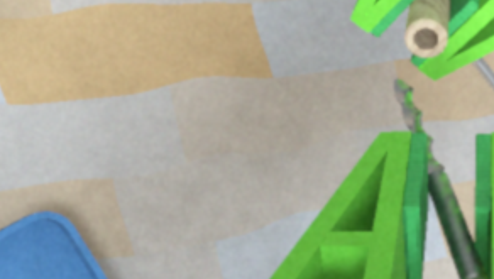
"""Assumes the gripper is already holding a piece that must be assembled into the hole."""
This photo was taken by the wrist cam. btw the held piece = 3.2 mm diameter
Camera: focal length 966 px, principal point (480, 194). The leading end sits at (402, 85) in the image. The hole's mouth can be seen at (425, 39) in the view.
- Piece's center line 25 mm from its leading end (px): (431, 164)
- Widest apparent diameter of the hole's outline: 25 px
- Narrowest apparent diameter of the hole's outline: 22 px
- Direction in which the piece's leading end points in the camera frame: [-0.23, -0.53, 0.81]
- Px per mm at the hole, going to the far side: 5.4
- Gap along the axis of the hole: 12.3 mm
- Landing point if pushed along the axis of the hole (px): (407, 49)
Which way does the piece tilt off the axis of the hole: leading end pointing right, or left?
Left
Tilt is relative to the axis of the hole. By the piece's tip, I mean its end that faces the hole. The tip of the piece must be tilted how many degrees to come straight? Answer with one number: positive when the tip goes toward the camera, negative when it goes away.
+4.7°
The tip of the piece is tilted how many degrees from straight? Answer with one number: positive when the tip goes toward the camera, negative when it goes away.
-4.7°
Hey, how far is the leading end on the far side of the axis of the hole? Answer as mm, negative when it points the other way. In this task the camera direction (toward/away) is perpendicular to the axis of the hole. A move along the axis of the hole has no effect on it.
2.2
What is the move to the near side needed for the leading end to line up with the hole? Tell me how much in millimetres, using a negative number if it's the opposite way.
2.2
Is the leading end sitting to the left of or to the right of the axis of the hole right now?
Left
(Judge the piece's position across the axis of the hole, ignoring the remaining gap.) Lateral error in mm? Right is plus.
-3.0 mm
